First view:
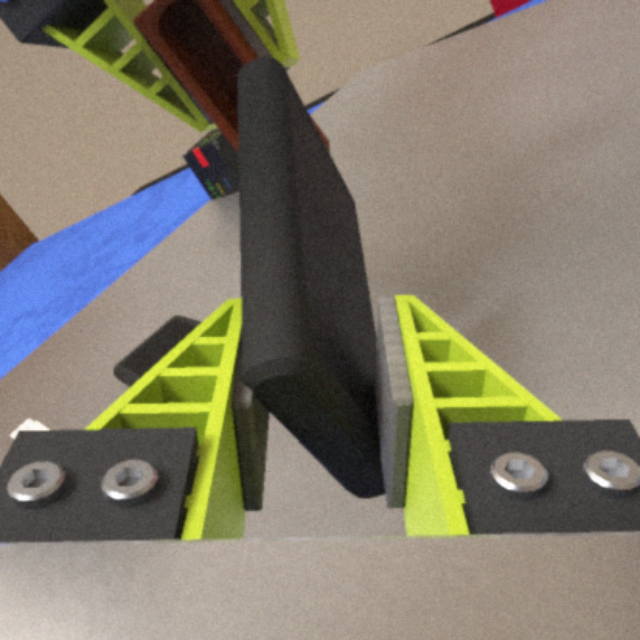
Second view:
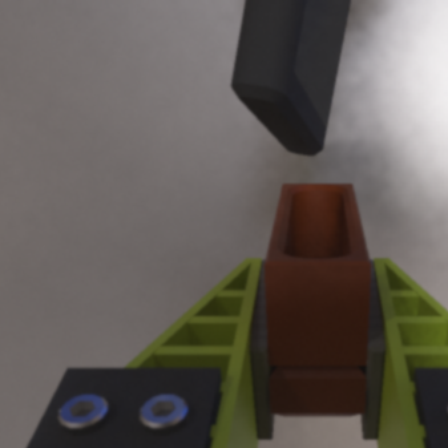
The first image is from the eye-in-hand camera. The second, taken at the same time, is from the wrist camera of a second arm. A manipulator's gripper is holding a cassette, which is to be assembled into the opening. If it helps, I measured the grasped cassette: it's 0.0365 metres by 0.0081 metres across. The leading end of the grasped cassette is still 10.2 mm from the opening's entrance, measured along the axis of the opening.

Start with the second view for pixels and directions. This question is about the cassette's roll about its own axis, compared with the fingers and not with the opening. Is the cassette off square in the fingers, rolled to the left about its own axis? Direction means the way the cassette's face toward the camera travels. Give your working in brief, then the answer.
Across its leading end, its midline runs from (266, 129) to (298, 134)
Square in the fingers, that would run from (269, 131) to (295, 132)
So it's rolled about 23° to the right
=> no
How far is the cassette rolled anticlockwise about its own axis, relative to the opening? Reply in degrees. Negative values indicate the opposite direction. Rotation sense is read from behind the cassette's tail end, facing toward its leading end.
-12
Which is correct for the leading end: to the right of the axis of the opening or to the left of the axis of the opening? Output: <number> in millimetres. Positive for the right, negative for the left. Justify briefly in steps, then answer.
Leading end at (282, 131), opening at (317, 214)
Gap along the axis ≈ 10.2 mm
Pushed straight in, it lands at (284, 194)
Its miss has a component of 33.3 px to the left
Scale that way ≈ 6.22 px/mm
Offset = 33.3 / 6.22 = 5.4 mm
=> -5.4
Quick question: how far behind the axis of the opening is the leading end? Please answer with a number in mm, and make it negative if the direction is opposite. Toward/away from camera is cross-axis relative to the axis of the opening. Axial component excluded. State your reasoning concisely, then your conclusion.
Leading end at (282, 131), opening at (317, 214)
Gap along the axis ≈ 10.2 mm
Pushed straight in, it lands at (284, 194)
Its miss has a component of 20.4 px away from the viewer
Scale that way ≈ 1.63 px/mm
Offset = 20.4 / 1.63 = 12.5 mm
=> +12.5
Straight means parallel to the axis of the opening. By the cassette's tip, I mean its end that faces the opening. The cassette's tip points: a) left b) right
a
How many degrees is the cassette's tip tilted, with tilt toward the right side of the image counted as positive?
-11°
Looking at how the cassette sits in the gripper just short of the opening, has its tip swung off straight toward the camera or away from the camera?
Its tip has swung 21° toward the camera.
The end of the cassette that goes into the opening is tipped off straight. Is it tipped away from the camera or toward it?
toward
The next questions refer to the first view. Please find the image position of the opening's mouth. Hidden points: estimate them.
(236, 96)
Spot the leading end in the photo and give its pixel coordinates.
(301, 144)
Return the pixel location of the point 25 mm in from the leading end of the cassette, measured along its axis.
(311, 241)
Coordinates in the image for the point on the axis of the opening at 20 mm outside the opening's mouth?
(225, 117)
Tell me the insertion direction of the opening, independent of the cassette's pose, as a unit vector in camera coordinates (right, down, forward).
[-0.01, -0.52, 0.85]
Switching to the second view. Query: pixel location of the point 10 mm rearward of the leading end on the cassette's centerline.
(293, 68)
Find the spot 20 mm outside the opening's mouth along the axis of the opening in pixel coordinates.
(317, 70)
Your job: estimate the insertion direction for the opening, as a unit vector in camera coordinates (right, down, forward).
[0.00, 0.89, 0.46]
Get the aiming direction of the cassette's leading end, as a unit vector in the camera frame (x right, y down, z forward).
[-0.19, 0.98, 0.10]
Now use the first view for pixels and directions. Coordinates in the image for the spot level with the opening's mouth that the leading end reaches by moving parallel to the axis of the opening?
(301, 132)
